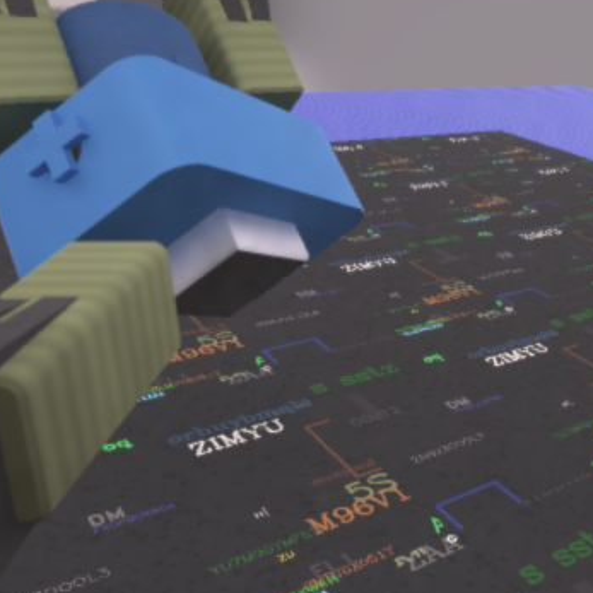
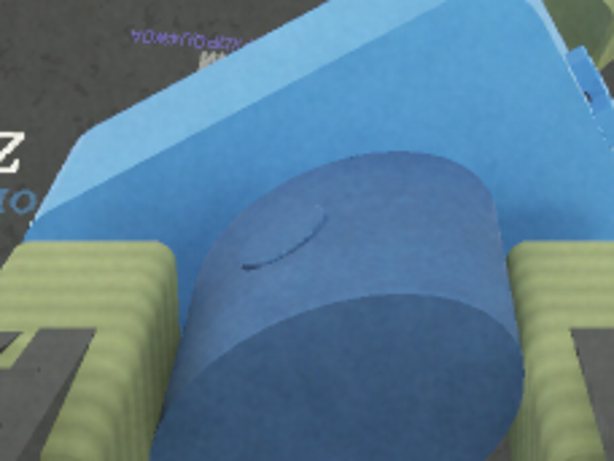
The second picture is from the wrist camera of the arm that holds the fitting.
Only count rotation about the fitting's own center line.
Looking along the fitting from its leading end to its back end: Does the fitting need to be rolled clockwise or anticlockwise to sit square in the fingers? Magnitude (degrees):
Anticlockwise, 29°
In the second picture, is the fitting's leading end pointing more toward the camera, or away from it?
Away
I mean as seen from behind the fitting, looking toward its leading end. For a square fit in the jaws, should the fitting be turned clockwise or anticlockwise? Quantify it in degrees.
Clockwise, 29°
